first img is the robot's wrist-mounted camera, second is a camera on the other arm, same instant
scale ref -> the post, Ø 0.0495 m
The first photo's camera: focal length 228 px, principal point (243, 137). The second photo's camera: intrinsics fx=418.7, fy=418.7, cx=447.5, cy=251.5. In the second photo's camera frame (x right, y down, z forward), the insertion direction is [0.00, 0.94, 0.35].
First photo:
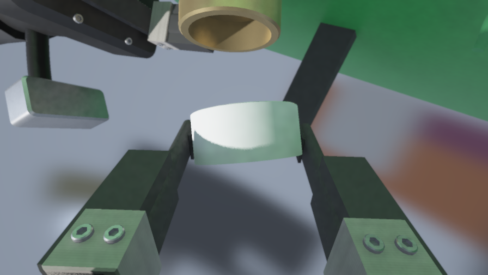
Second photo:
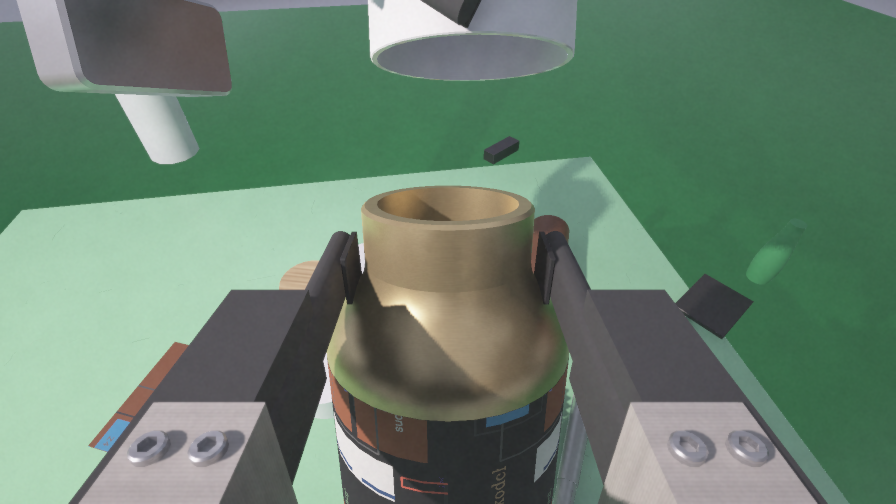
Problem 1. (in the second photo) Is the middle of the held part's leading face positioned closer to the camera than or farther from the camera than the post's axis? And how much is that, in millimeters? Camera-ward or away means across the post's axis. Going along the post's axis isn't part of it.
Farther, 6.2 mm
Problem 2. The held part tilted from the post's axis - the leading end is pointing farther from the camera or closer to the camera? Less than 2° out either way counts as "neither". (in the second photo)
Closer
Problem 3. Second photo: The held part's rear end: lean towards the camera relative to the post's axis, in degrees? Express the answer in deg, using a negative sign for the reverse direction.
-8
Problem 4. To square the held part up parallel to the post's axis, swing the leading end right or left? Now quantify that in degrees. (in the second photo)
Left, 1°
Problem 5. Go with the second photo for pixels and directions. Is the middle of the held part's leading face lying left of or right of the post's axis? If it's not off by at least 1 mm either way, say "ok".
Right
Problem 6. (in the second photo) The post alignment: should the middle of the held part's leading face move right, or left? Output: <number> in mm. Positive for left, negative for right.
6.1
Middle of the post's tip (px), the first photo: (230, 35)
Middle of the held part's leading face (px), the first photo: (243, 112)
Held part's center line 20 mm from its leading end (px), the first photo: (247, 150)
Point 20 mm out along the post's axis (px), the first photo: (228, 76)
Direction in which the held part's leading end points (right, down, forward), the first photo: [-0.09, -0.99, 0.04]
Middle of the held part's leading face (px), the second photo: (471, 62)
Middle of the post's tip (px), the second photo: (447, 201)
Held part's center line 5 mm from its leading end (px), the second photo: (471, 42)
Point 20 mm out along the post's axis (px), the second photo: (447, 129)
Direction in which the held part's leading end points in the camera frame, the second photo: [0.01, 0.98, 0.21]
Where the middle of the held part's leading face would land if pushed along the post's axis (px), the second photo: (468, 196)
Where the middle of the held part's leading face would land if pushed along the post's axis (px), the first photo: (246, 39)
